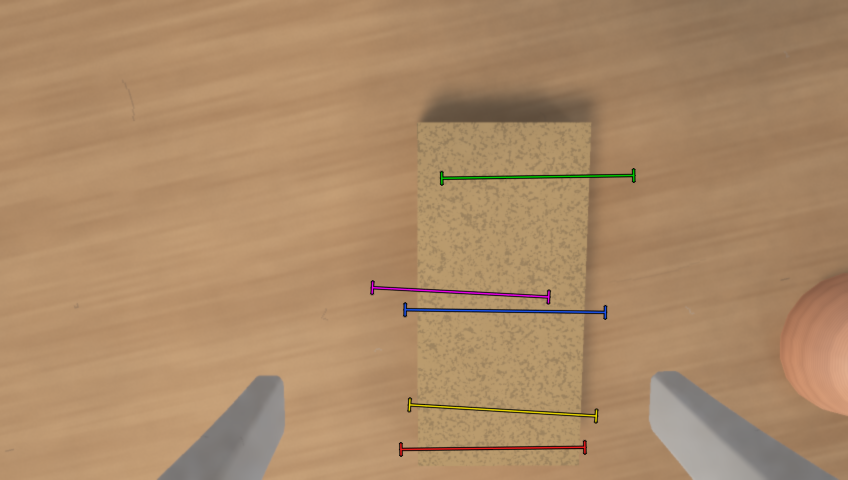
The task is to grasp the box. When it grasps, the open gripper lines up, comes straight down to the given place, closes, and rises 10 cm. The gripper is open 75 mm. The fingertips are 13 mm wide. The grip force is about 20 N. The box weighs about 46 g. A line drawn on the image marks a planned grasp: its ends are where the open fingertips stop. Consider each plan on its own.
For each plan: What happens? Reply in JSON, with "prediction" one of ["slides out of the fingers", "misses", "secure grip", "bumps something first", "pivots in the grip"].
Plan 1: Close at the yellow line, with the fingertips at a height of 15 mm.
{"prediction": "secure grip"}
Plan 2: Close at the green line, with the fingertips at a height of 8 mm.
{"prediction": "bumps something first"}
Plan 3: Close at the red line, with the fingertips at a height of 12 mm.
{"prediction": "secure grip"}
